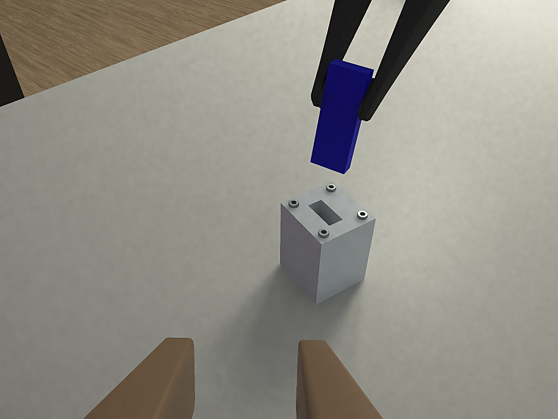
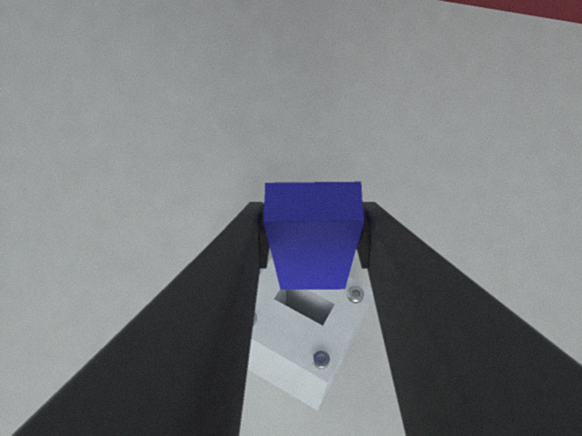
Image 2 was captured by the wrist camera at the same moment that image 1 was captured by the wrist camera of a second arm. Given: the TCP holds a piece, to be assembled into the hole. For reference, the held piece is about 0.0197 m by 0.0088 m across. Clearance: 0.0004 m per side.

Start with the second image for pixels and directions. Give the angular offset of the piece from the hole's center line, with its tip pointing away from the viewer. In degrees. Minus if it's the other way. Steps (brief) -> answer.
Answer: Tip at [312, 275]
50 mm back along its center line: [313, 209]
If it were straight, that would be at [325, 177]
The difference has a component of 31.5 px toward the viewer
At about 3.86 px/mm, that's 31.5 / 3.86 = 8.2 mm
Its top leans asin(8.2 / 50) = 9° that way, so its tip points away from the viewer
=> 9
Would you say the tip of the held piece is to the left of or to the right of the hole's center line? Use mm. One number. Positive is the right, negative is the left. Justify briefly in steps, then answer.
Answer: Tip at [312, 275], hole at [304, 301]
Gap along the axis ≈ 30.5 mm
Pushed straight in, it lands at [307, 311]
Its miss has a component of 4.6 px to the right
Scale that way ≈ 2.75 px/mm
Offset = 4.6 / 2.75 = 1.7 mm
=> 1.7
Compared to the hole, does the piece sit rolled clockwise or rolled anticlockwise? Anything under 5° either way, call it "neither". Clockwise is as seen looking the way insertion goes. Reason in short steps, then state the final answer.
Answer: Across its tip, its midline runs from [280, 275] to [344, 275]
Matched to the hole, that would run from [284, 260] to [341, 290]
So it's rolled about 29° anticlockwise
=> Anticlockwise
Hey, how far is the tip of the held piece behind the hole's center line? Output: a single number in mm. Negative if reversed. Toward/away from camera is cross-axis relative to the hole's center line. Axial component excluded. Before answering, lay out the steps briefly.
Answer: The second image: tip at [312, 275], hole at [304, 301]
The first image: tip at [330, 165], hole at [325, 212]
Let g be the gap along the axis, d the offset away from the second image's camera, and s the offset to the right in the second image
s ≈ 1.7 mm
In the second image it looks 8.1 mm out along the axis: 0.38 g + 0.93 d - 0.01 s = 8.1
In the first image it looks 25.6 mm out along the axis: 0.75 g - 0.59 d + 0.3 s = 25.6
Solving: g = 30.5 mm, d = -3.7 mm
=> -3.7
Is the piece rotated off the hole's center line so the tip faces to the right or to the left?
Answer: Right
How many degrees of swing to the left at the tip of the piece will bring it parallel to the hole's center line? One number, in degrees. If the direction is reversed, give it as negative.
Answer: 2
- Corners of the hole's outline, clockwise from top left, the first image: [308, 205], [321, 199], [342, 219], [329, 225]
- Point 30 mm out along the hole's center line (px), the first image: [329, 170]
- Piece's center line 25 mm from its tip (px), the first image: [339, 122]
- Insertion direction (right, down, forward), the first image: [-0.01, 0.75, 0.66]
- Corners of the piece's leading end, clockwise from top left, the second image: [280, 262], [344, 261], [345, 289], [280, 289]
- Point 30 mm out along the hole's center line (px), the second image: [308, 265]
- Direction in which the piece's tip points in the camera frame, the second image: [0.03, 0.38, 0.92]
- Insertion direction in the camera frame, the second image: [-0.03, 0.52, 0.85]
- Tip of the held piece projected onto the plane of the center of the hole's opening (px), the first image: [325, 207]
